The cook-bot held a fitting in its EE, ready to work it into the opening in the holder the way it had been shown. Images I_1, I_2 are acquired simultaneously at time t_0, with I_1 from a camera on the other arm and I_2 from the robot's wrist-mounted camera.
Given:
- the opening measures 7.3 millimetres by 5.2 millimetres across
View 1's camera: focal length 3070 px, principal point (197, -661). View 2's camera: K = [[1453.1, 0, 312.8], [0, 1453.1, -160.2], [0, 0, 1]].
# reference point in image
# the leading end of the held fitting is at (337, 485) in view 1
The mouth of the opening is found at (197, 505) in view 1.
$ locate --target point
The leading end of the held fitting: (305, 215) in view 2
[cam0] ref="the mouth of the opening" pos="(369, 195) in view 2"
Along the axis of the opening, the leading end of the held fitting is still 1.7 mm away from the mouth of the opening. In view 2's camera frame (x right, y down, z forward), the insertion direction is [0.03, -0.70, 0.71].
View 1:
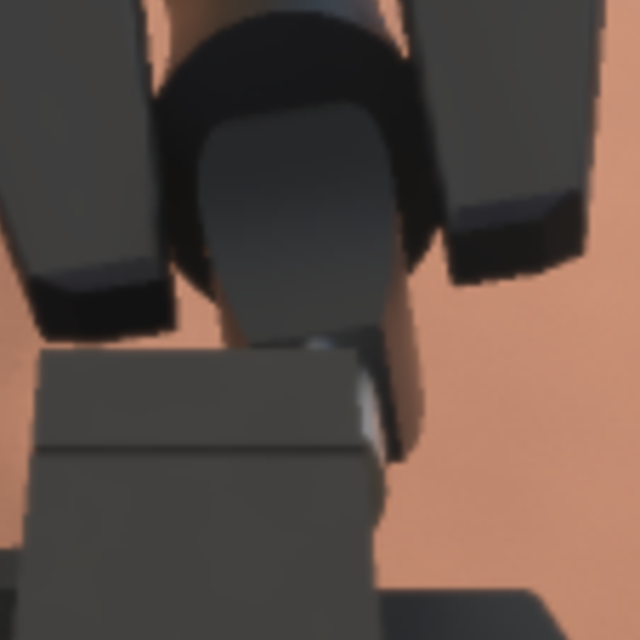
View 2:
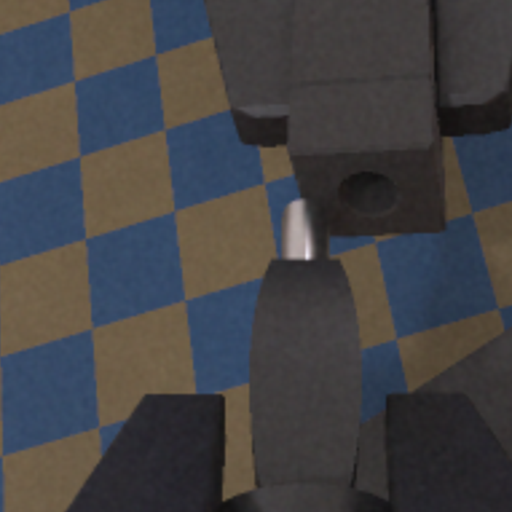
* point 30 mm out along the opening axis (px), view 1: (197, 153)
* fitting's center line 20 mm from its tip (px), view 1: (305, 246)
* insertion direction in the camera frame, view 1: [0.00, 0.23, -0.97]
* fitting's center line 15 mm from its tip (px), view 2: (305, 373)
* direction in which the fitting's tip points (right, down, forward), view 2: [0.00, -0.71, 0.70]
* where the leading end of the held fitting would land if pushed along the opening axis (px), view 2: (306, 199)
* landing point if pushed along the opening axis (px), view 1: (339, 509)
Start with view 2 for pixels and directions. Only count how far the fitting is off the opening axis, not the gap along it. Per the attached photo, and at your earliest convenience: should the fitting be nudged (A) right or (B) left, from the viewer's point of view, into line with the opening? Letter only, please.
A
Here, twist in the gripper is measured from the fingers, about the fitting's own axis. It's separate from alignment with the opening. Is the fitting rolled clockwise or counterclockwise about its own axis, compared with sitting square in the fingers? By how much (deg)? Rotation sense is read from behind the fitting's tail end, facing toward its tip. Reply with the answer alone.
0°
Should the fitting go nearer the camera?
Yes
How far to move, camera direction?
1 mm toward the camera.
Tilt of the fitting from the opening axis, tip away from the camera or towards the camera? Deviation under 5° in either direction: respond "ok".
ok
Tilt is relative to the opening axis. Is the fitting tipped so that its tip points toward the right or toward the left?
Its tip points toward the left.
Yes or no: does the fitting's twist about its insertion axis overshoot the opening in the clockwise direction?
Yes
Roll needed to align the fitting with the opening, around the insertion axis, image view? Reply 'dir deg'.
ccw 9
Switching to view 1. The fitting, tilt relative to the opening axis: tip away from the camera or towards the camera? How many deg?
1° towards
